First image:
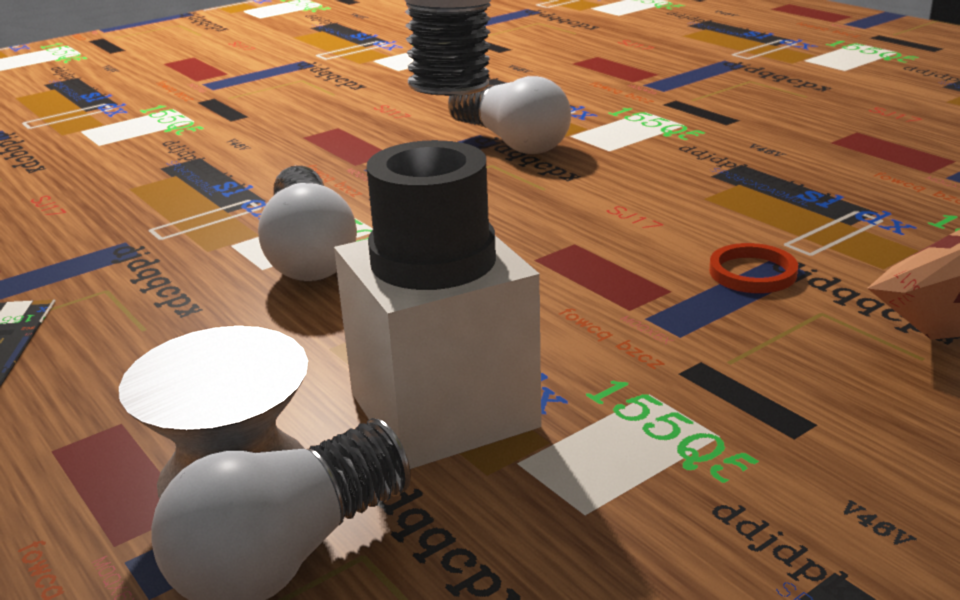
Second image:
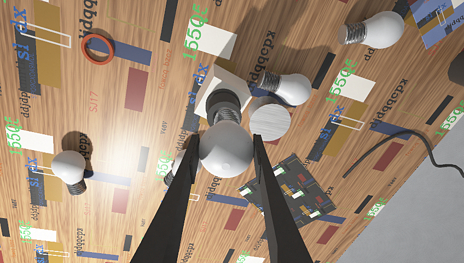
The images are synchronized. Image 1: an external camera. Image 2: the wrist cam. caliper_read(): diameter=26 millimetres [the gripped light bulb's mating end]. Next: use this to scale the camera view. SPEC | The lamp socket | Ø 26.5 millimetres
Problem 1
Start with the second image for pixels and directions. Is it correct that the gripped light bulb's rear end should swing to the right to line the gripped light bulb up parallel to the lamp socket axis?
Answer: Yes
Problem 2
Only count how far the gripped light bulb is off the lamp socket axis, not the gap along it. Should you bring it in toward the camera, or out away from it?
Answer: Out away from it
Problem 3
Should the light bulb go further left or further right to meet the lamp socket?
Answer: left
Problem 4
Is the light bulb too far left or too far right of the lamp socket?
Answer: right
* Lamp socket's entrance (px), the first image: (426, 161)
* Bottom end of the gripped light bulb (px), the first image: (448, 86)
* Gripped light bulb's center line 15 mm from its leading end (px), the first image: (448, 37)
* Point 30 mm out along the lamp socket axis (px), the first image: (420, 72)
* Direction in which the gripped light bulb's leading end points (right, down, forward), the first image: [0.00, 0.90, 0.43]
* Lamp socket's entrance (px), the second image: (224, 117)
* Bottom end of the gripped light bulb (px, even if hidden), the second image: (227, 119)
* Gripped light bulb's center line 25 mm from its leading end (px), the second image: (226, 131)
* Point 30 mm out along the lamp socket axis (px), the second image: (225, 130)
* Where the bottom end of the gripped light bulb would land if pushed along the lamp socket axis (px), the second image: (225, 108)
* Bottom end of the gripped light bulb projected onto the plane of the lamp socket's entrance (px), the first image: (453, 169)
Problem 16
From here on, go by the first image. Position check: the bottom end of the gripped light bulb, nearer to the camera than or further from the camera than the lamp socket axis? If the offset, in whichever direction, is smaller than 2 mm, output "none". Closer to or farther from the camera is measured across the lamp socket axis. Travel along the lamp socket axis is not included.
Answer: Nearer
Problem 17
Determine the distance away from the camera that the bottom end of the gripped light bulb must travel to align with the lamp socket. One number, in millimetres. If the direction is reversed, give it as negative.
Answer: 9
